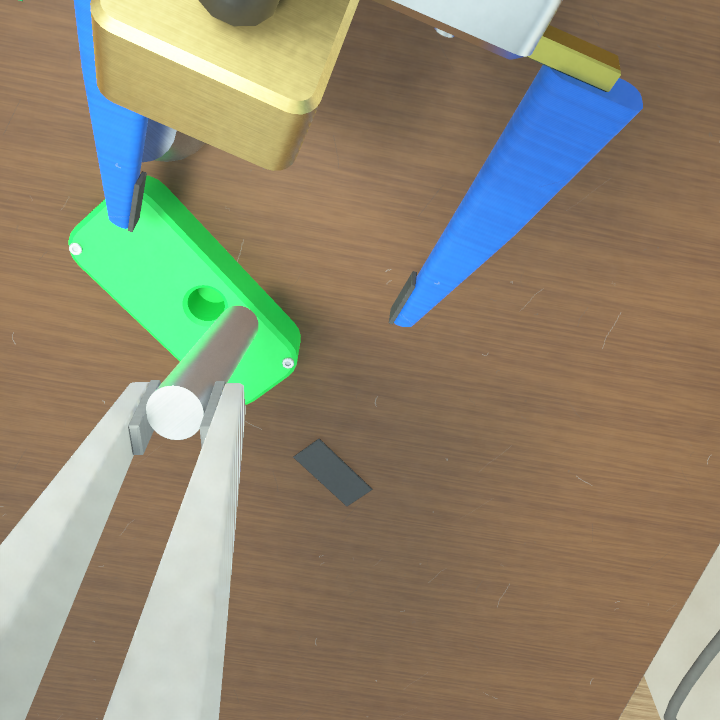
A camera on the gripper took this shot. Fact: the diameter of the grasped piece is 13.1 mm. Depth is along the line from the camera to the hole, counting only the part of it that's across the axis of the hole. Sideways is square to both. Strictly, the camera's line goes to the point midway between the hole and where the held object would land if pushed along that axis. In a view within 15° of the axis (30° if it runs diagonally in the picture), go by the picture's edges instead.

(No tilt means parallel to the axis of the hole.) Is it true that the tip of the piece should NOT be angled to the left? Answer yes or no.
no
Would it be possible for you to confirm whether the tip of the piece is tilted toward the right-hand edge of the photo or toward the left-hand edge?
It is tilted toward the right-hand edge.
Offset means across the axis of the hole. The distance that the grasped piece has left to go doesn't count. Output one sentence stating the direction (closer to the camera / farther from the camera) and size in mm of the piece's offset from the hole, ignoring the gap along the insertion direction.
The piece is 16 mm closer to the camera.
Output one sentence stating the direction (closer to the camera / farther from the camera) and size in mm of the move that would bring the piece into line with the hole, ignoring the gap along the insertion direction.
Move it 16 mm farther from the camera.
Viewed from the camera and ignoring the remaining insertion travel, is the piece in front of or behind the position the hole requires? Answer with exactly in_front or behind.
in_front
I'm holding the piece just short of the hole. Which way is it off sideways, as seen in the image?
Right.
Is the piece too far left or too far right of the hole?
right
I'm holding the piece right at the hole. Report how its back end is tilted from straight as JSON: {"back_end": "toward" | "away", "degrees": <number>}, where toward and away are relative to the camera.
{"back_end": "toward", "degrees": 10}
